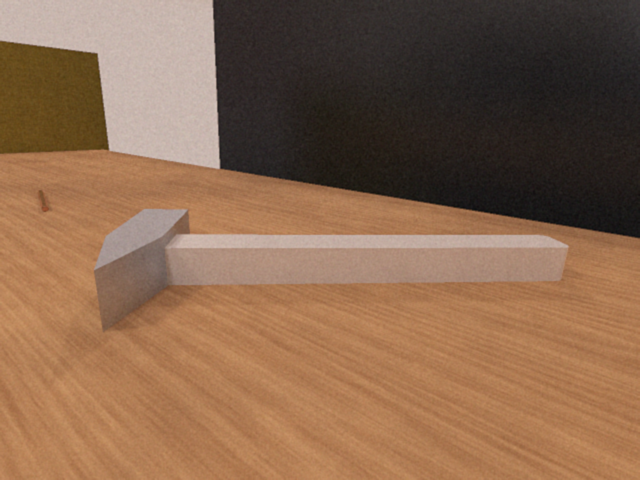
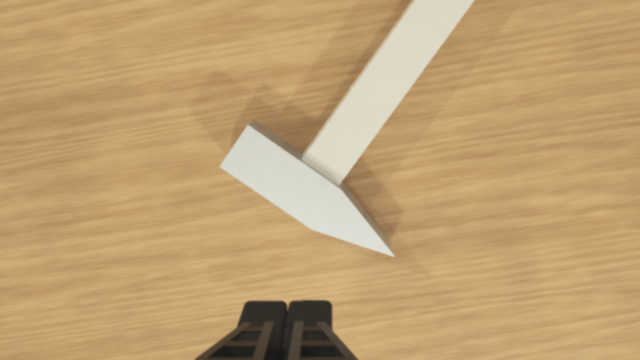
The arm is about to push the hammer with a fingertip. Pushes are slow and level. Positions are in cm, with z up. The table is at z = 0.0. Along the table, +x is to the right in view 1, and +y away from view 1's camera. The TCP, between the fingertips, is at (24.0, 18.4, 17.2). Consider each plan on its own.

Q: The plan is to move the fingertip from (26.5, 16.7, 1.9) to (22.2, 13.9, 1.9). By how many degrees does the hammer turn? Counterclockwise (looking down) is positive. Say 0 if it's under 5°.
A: -26

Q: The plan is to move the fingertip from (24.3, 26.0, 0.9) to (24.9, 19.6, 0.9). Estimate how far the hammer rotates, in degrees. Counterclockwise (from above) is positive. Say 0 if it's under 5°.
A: 0

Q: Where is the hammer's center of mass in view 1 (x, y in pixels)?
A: (176, 251)

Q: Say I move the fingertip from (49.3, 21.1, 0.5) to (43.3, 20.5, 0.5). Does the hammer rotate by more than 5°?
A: No.

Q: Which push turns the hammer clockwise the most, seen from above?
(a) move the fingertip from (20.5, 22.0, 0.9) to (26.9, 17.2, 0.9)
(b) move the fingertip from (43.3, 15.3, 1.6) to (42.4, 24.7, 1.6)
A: (a)

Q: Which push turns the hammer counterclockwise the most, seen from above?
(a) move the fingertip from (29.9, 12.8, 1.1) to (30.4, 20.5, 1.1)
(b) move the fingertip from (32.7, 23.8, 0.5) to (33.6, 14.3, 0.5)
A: (a)
